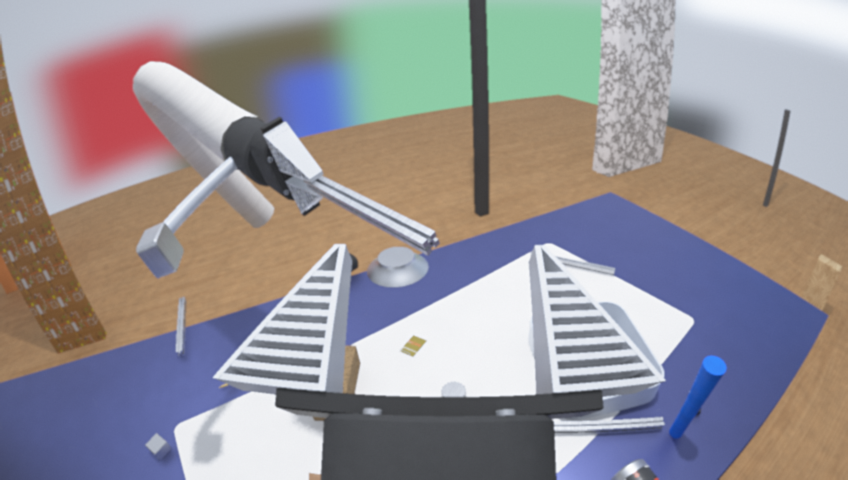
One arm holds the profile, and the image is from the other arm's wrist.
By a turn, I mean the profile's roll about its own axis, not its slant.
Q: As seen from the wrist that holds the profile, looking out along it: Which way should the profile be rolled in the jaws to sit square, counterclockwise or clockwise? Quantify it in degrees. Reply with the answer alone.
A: counterclockwise, 7°

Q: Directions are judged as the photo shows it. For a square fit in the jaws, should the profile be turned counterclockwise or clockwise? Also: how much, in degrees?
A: clockwise, 7°
